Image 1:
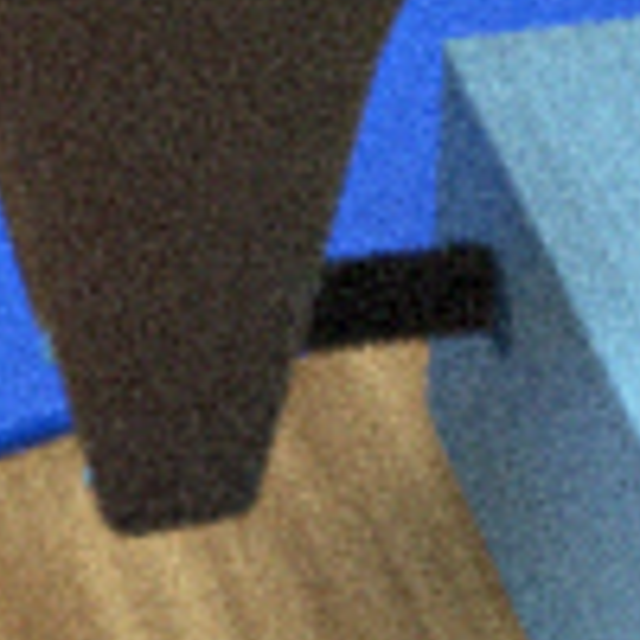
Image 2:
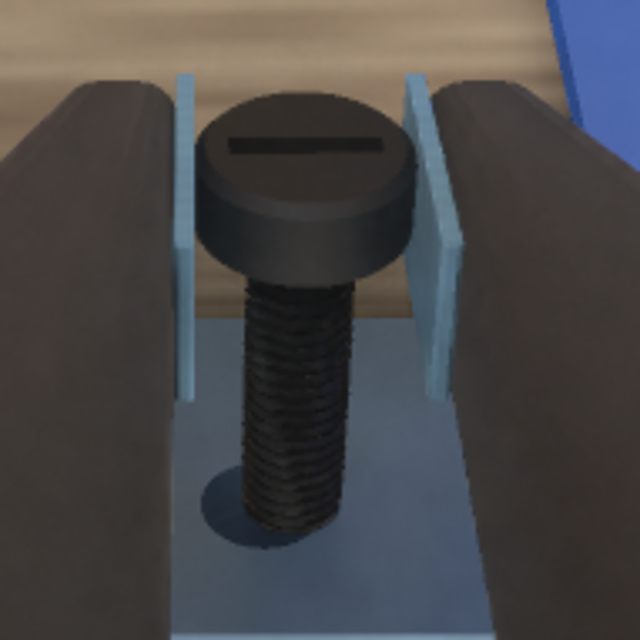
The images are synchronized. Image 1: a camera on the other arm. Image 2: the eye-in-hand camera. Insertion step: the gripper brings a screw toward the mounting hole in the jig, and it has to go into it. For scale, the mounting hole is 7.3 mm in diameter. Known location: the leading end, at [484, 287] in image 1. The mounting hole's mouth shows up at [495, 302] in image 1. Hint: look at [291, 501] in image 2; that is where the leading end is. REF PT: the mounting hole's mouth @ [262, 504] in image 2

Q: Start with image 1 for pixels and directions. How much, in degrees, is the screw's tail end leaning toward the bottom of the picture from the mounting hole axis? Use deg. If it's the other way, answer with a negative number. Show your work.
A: Leading end at [484, 287]
10 mm back along its center line: [321, 306]
If it were straight, that would be at [321, 308]
The difference has a component of 2.5 px toward the top of the picture
At about 16.96 px/mm, that's 2.5 / 16.96 = 0.1 mm
Its tail end leans asin(0.1 / 10) = 1° that way, so its leading end points toward the bottom of the picture
Answer: -1
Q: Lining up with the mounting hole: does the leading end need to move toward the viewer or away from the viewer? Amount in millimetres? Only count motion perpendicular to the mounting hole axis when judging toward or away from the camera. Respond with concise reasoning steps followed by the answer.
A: Image 1: leading end at [484, 287], mounting hole at [495, 302]
Image 2: leading end at [291, 501], mounting hole at [262, 504]
Let g be the gap along the axis, d the offset away from image 1's camera, and s the offset downward in image 1
s ≈ -1.0 mm
In image 1 it looks 0.5 mm out along the axis: 0.97 g + 0.25 d = 0.5
In image 2 it looks 1.7 mm across the axis (right is positive): 0.76 d - 0.65 s = 1.7
Solving: g = 0.2 mm, d = 1.4 mm
Answer: 1.4 mm toward
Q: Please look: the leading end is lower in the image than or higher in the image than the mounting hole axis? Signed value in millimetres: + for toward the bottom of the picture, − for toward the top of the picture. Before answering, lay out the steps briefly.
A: Leading end at [484, 287], mounting hole at [495, 302]
Gap along the axis ≈ 0.2 mm
Pushed straight in, it lands at [487, 286]
Its miss has a component of 17.0 px toward the top of the picture
Scale that way ≈ 16.84 px/mm
Offset = 17.0 / 16.84 = 1.0 mm
Answer: -1.0
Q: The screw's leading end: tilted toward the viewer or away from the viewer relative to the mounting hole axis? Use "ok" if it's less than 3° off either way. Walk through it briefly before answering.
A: Leading end at [484, 287]
10 mm back along its center line: [321, 306]
If it were straight, that would be at [321, 308]
The difference has a component of 0.5 px toward the viewer
At about 3.61 px/mm, that's 0.5 / 3.61 = 0.1 mm
Its tail end leans asin(0.1 / 10) = 1° that way, so its leading end points away from the viewer
Answer: ok
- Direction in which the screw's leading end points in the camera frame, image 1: [0.96, -0.11, 0.26]
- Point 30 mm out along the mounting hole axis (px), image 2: [275, 56]
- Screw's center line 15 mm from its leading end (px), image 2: [299, 300]
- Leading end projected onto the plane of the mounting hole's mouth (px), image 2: [291, 504]
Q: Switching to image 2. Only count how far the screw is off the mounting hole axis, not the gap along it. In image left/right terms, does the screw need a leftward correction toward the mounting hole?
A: Yes
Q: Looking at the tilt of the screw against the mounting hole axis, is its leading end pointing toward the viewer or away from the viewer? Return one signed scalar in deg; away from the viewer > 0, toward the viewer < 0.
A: 1
